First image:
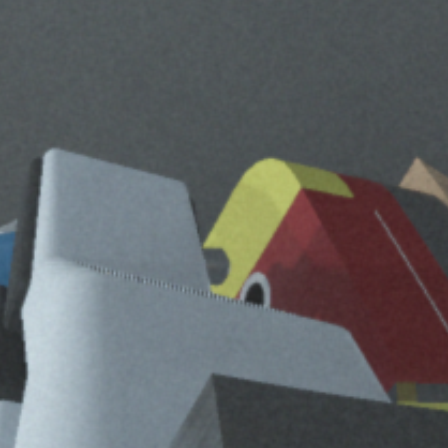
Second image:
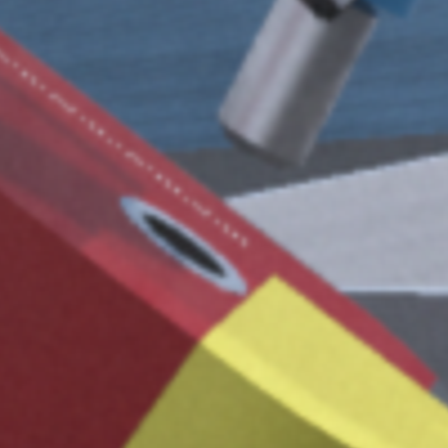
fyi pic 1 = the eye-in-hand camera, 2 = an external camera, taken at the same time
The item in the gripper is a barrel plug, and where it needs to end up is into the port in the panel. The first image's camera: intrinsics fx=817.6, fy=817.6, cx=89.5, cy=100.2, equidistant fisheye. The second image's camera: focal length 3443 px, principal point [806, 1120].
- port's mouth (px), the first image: [254, 301]
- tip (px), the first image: [223, 266]
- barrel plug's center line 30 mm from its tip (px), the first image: [25, 260]
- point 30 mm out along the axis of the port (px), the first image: [67, 274]
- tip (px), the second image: [254, 152]
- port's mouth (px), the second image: [183, 245]
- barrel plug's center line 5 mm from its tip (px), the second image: [293, 75]
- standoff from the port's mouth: 8 mm
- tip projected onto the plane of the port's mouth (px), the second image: [176, 263]
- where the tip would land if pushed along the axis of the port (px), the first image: [269, 273]

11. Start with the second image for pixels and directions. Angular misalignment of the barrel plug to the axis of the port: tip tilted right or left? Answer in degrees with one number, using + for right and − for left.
7.8

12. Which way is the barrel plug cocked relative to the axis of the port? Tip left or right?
right

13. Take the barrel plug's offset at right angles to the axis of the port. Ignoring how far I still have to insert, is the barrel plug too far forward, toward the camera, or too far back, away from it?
It's too far forward.

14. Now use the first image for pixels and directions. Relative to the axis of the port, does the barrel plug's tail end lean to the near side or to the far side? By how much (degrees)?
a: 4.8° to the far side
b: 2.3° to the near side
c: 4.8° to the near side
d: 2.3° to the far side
c

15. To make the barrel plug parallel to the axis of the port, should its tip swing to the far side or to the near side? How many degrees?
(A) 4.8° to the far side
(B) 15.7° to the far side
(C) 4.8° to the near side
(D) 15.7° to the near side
C
